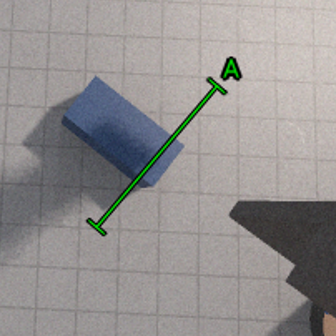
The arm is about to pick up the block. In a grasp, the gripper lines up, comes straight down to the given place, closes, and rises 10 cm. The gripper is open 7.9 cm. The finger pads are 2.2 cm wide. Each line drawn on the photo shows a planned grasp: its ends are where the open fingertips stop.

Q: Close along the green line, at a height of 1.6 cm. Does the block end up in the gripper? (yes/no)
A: yes
